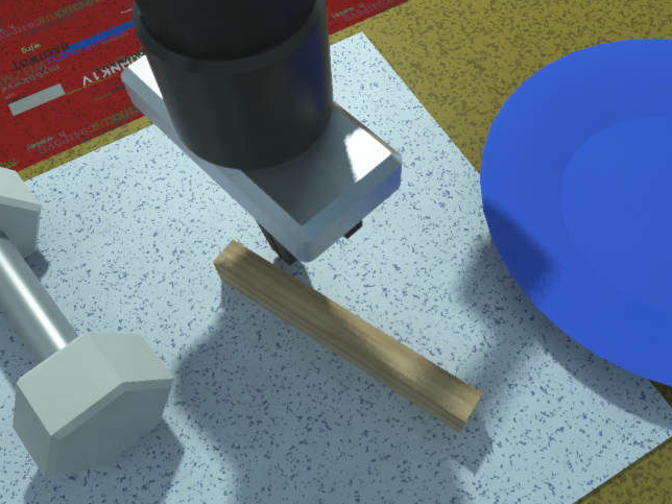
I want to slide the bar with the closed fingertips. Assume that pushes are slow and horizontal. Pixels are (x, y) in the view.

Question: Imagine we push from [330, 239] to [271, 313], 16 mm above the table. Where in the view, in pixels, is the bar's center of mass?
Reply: [341, 332]

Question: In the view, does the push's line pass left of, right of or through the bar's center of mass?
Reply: Left of it

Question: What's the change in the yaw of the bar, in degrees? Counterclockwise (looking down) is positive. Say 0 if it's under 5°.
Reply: 19
